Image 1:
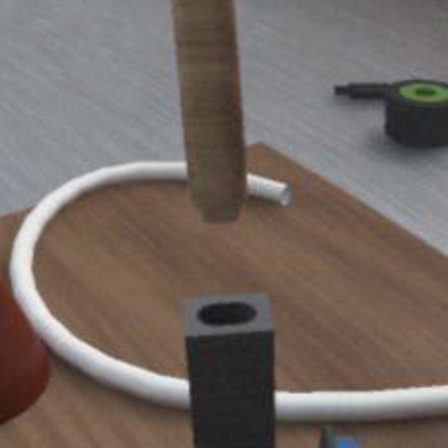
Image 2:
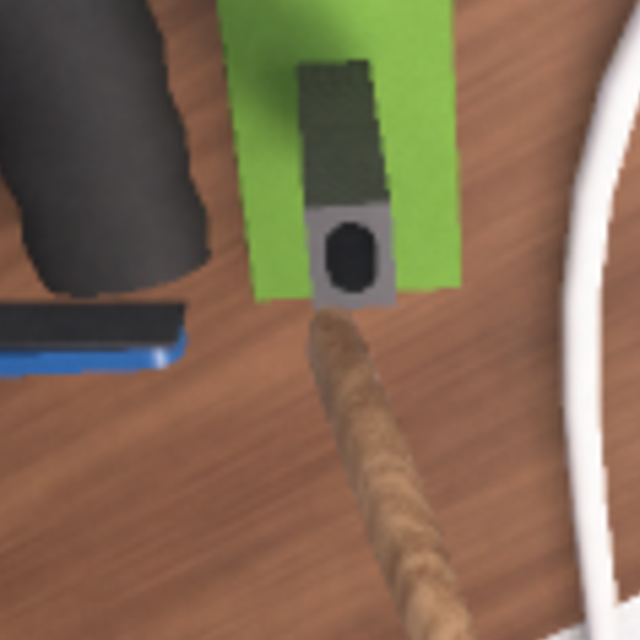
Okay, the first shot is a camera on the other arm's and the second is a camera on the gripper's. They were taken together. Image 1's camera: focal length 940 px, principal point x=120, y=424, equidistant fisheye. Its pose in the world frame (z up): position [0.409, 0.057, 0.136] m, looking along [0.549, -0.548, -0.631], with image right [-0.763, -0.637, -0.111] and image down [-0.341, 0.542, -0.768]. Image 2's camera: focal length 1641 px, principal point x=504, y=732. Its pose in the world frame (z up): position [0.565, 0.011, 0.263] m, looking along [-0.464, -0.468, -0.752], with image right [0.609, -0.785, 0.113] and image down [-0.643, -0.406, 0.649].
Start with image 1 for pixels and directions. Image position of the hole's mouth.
x=226, y=313
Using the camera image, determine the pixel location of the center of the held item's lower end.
x=220, y=219
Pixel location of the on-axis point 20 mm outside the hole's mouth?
x=220, y=208
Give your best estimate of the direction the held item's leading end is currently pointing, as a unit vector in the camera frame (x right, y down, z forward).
[0.11, 0.85, 0.52]
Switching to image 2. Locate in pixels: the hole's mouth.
x=351, y=258
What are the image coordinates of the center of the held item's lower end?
x=326, y=326
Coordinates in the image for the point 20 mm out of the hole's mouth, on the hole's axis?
x=358, y=325
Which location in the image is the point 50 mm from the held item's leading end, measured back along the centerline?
x=405, y=537
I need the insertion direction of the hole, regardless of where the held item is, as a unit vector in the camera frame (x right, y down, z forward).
[-0.11, -0.65, 0.75]
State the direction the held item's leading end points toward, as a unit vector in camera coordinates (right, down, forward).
[-0.25, -0.63, 0.74]
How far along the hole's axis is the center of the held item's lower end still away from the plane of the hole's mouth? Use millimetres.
20.2 mm
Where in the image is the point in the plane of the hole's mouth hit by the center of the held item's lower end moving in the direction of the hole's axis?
x=321, y=257
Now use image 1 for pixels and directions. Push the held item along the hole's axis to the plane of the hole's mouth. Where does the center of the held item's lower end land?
x=226, y=327
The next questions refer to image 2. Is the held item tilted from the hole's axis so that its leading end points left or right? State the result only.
Left
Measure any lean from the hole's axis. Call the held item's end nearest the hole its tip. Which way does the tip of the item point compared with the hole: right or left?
Left
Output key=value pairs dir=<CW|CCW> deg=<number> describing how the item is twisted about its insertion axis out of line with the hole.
dir=CW deg=13
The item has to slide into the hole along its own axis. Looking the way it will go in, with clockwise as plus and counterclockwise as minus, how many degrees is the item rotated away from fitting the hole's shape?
+13°
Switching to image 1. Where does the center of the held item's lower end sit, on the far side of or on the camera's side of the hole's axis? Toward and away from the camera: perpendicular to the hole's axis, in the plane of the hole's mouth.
Camera's side
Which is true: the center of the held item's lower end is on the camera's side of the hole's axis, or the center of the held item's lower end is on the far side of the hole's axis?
Camera's side
